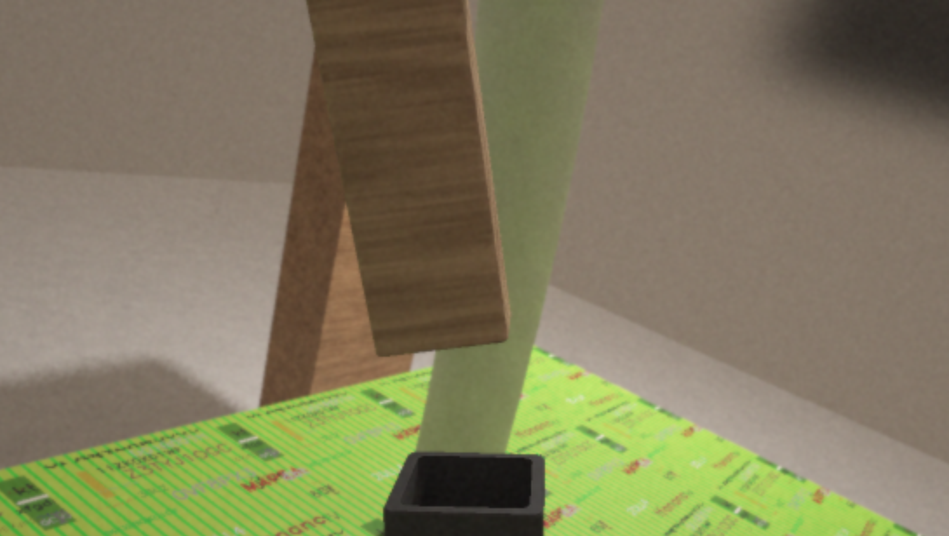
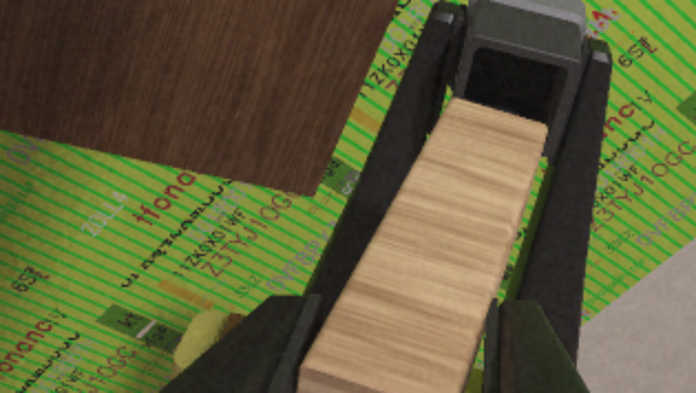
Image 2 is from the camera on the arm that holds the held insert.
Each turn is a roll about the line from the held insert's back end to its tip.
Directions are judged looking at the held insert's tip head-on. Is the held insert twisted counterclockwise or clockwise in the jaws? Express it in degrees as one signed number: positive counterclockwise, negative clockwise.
11
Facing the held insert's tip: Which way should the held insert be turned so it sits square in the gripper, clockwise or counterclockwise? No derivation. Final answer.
Clockwise
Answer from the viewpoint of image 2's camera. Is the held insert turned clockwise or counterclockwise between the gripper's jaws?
Clockwise
